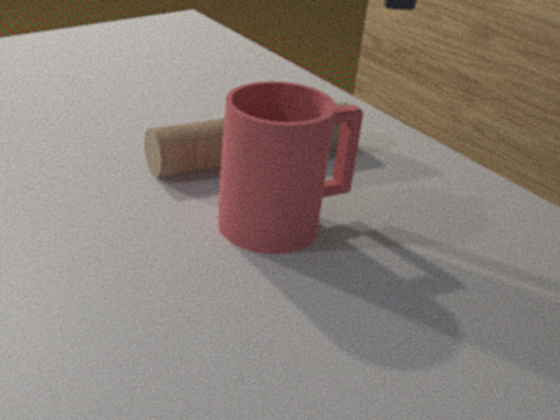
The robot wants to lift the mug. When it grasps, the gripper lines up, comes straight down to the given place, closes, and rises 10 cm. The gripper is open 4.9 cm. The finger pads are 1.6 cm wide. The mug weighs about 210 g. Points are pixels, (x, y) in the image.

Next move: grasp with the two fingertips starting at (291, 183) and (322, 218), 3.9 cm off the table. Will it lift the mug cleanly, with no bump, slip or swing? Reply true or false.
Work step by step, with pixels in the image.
Way in: clear.
The fingers overlap it by 5.8 cm from their tips.
Width at the pads: 0.8 cm
Once gripped, the pads press on it about 5° from head-on.
Weight: about 210 g
Center of mass: (280, 173), 3.3 cm horizontally from the middle of where it's gripped
The pads can hold that.
Answer: true
